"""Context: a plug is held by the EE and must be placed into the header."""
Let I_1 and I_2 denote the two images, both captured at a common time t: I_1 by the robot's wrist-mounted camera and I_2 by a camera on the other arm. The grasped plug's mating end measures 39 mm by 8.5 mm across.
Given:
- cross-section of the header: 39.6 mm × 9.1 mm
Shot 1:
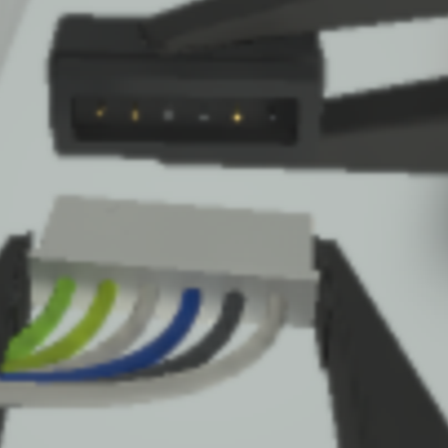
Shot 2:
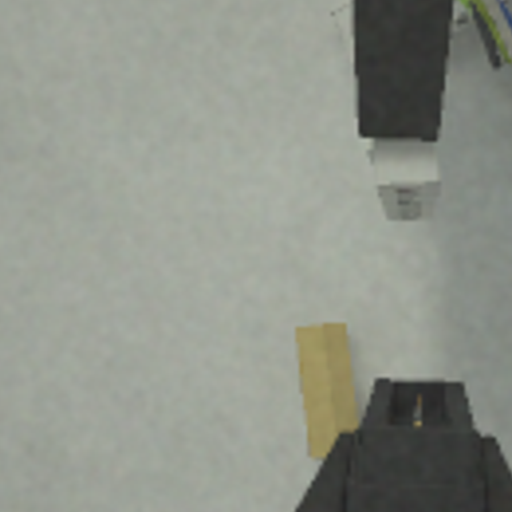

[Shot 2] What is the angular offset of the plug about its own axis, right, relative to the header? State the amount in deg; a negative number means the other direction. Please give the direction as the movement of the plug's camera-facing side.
0.0
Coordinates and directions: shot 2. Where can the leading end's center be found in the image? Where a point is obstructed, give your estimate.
[409, 204]
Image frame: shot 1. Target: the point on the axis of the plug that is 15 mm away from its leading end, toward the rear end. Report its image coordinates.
[172, 290]
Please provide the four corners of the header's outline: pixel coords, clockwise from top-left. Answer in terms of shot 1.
[70, 94], [302, 98], [298, 145], [72, 141]
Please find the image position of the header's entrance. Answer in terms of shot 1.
[186, 120]
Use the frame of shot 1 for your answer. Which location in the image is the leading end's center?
[183, 225]
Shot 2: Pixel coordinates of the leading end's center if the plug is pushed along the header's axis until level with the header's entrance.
[403, 401]
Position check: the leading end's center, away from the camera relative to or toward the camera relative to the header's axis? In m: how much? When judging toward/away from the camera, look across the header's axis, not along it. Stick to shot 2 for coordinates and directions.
0.000 m
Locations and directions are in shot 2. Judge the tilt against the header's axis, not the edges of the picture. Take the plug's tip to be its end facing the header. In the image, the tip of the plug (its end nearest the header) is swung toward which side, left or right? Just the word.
right
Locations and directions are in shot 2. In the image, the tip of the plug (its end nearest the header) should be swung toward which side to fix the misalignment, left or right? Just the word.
left
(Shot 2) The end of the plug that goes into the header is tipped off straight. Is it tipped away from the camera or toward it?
toward
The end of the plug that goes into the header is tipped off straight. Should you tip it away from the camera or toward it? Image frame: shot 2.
away
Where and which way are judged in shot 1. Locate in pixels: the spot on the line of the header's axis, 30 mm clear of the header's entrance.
[186, 212]
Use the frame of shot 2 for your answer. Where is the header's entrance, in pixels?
[418, 402]
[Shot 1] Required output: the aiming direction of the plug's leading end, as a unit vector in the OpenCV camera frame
[0.10, -0.62, 0.78]
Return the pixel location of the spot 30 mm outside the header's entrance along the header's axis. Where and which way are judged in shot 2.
[425, 205]
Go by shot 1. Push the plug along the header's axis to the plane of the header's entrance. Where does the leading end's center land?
[183, 132]
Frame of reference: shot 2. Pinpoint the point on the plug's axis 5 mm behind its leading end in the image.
[407, 171]
